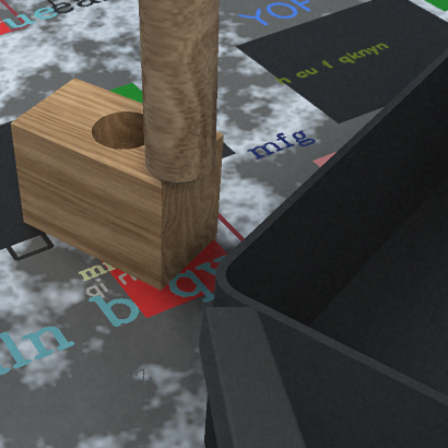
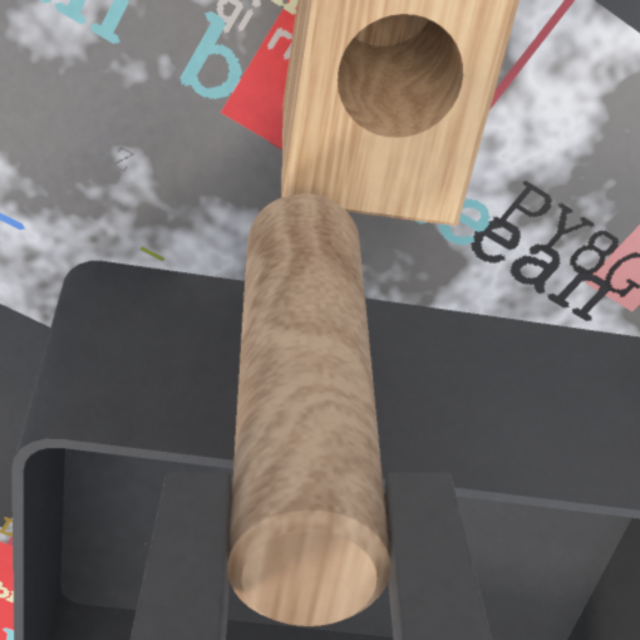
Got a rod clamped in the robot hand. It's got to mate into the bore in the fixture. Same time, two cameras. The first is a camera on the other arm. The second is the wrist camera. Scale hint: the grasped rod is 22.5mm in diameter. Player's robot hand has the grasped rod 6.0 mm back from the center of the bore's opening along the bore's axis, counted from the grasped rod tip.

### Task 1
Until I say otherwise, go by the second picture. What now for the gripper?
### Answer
Shift the rod 21.2 mm right and 28.7 mm towards the camera. Then slide it straight in.
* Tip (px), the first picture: (180,166)
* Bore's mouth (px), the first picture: (124,130)
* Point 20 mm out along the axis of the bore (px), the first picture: (123,80)
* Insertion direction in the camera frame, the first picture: [0.09, 0.70, 0.71]
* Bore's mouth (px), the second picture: (400,78)
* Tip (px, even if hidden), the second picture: (303,240)
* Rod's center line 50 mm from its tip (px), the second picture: (305,387)
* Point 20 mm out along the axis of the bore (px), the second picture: (408,125)
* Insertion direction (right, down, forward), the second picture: [0.00, -0.68, 0.73]
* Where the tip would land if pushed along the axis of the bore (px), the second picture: (303,225)
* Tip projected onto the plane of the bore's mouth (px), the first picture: (179,181)
